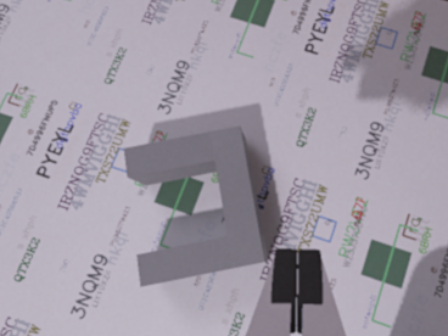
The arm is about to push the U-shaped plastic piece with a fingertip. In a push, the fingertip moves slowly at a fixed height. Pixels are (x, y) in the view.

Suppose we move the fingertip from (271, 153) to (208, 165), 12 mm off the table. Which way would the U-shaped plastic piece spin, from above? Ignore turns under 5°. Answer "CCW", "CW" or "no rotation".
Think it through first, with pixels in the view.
In the view, it goes mostly left.
The center of mass is at (208, 204).
The push's line passes above the center of mass.
Pushing left, above the center of mass, turns it counterclockwise.
Answer: CCW
